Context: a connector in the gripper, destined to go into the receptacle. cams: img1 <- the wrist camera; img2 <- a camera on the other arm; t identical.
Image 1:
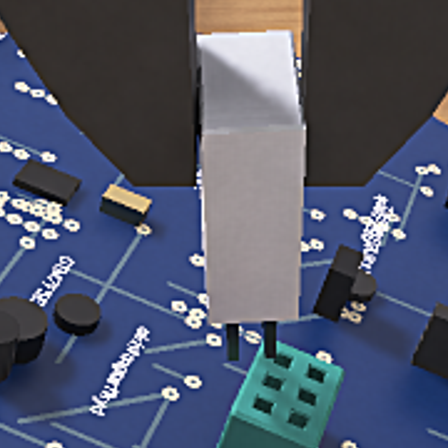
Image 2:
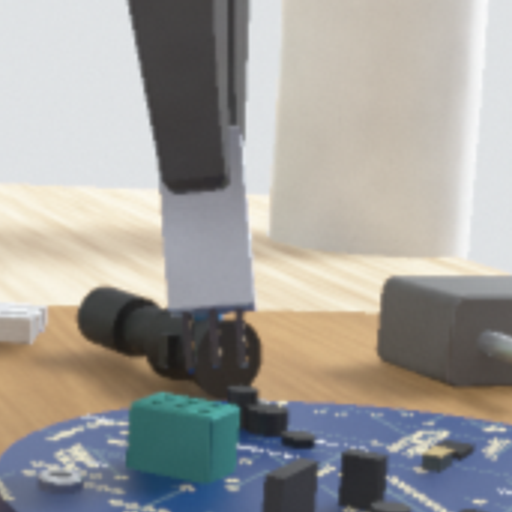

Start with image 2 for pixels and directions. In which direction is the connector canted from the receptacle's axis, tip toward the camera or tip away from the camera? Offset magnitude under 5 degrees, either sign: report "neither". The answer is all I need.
toward
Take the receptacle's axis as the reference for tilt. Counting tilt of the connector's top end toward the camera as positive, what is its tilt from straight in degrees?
-17°
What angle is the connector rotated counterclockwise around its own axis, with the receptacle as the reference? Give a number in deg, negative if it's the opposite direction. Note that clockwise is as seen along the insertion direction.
22
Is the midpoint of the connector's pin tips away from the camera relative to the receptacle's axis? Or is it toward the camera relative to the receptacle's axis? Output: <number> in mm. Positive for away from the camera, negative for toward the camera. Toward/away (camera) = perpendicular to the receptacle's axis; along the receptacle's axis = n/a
4.8
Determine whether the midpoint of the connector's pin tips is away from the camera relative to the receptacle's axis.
yes
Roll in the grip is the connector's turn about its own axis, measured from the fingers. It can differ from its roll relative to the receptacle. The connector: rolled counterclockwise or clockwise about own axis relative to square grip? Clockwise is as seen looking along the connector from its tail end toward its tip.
counterclockwise
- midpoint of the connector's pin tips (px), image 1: [248, 325]
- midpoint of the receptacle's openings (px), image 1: [290, 388]
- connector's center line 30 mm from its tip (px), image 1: [248, 96]
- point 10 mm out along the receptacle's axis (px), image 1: [321, 312]
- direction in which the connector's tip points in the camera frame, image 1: [0.00, 0.67, 0.74]
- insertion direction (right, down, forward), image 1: [-0.27, 0.77, 0.58]
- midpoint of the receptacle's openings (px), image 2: [185, 404]
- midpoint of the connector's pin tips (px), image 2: [217, 368]
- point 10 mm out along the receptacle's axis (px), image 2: [191, 328]
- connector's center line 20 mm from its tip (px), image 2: [206, 221]
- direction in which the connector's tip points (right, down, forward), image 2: [0.07, 0.98, -0.20]
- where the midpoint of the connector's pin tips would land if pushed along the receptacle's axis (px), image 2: [215, 398]
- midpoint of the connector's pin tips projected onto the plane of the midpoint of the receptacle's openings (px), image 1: [237, 355]
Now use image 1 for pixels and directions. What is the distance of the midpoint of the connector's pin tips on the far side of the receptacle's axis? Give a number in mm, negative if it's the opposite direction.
1.6
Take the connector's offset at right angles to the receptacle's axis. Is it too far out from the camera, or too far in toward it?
Too far out from the camera, 1.6 mm.
